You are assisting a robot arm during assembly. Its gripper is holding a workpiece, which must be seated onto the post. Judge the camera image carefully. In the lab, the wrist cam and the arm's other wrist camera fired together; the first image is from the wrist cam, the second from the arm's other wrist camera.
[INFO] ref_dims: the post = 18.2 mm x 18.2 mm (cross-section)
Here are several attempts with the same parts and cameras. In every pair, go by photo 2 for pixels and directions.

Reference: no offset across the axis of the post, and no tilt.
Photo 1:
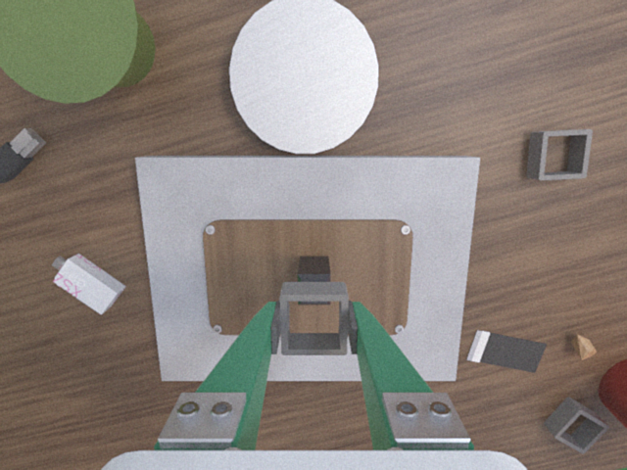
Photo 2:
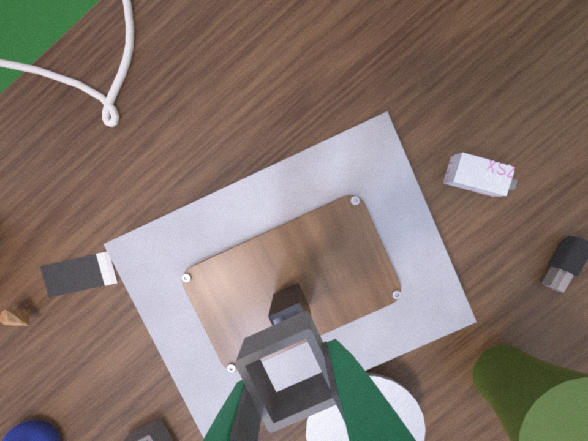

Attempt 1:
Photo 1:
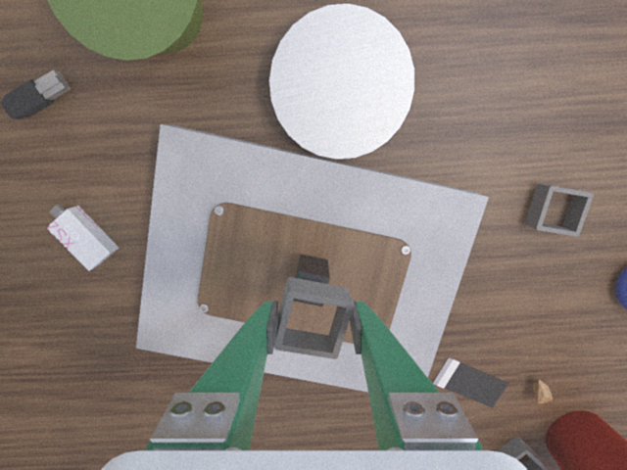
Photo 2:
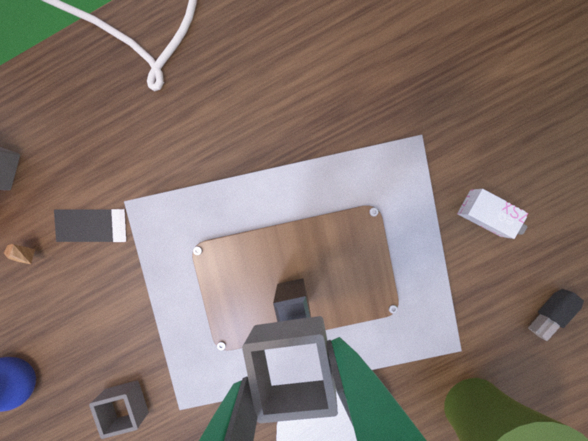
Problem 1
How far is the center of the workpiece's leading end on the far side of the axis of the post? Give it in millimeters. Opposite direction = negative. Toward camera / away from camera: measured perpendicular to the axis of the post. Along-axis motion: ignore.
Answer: 2.4
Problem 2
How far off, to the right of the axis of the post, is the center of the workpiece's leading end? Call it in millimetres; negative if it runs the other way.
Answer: 0.6
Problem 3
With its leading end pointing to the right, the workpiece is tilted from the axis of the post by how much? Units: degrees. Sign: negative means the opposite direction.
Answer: 6
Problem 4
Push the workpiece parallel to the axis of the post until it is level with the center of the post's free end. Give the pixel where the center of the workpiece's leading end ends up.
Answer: [293, 321]
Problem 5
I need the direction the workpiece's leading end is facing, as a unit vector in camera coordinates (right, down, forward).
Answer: [0.11, -0.05, 0.99]

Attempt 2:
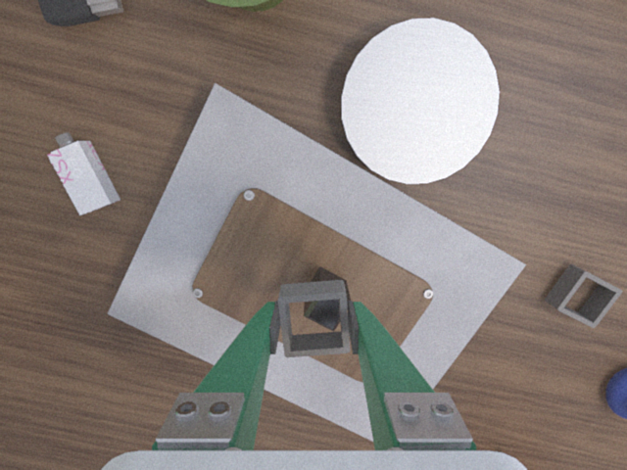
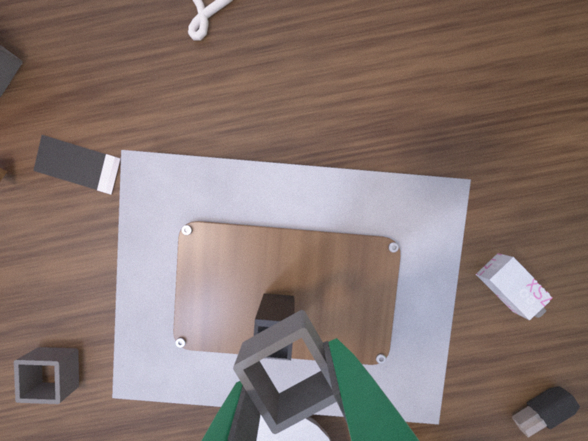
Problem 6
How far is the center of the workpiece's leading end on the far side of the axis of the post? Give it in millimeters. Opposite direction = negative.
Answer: 0.5
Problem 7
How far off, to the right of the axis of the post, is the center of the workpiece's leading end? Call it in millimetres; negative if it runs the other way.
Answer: 7.9
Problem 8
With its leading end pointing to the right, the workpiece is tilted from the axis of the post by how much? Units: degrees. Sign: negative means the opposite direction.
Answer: 0
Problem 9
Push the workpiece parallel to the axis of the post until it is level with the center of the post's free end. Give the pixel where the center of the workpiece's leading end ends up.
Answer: [290, 345]
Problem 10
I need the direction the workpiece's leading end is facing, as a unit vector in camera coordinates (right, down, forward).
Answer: [0.00, -0.07, 1.00]

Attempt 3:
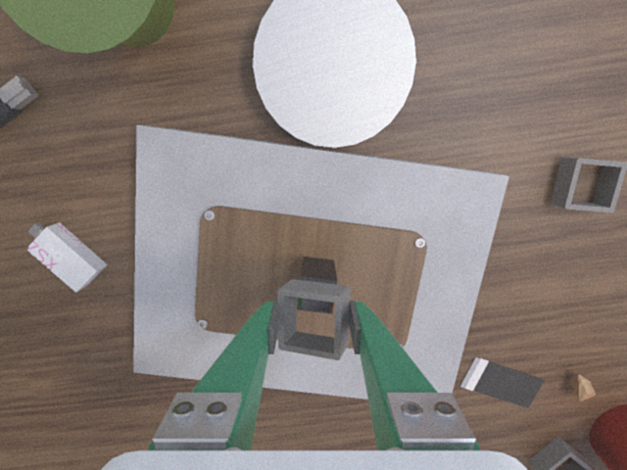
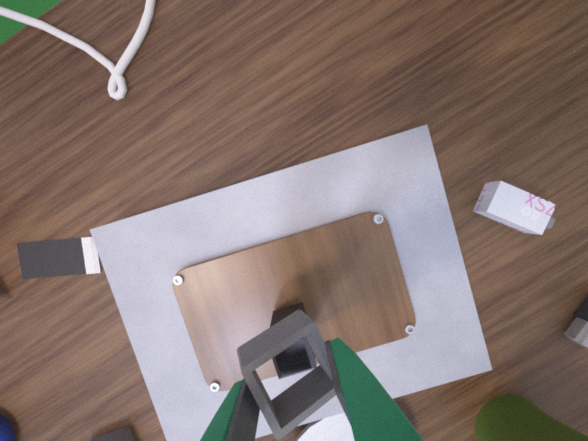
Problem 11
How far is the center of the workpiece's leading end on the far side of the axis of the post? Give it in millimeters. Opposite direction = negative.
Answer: -3.9
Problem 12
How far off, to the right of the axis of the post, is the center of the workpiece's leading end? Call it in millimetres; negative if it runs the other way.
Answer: -3.3
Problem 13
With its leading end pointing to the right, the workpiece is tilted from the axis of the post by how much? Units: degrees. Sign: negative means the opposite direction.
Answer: -19
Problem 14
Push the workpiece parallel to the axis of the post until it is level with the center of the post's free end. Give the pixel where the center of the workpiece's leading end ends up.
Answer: [285, 349]
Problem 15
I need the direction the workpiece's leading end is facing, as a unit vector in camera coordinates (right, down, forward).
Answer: [-0.32, 0.02, 0.95]

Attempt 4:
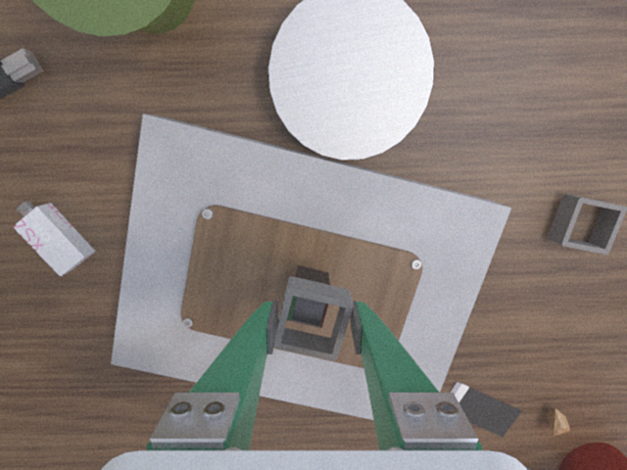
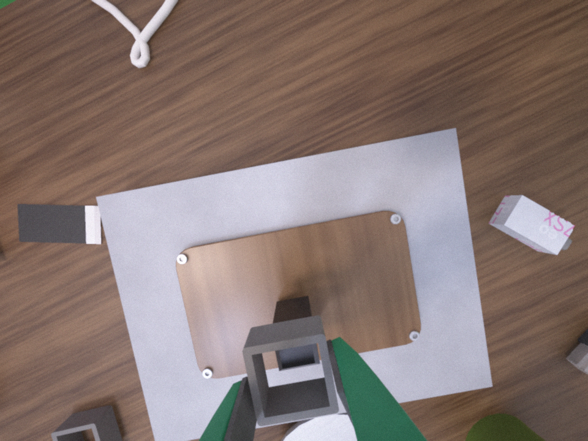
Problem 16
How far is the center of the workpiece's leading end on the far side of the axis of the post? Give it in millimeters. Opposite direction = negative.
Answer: 1.1
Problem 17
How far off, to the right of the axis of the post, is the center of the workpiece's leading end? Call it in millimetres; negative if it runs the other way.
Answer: -1.8
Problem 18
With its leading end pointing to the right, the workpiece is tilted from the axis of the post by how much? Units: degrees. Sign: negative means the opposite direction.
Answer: 0
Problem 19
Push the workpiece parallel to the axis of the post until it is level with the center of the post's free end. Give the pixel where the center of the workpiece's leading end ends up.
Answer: [291, 353]
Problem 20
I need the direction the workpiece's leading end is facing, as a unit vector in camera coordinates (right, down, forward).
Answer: [0.01, -0.07, 1.00]
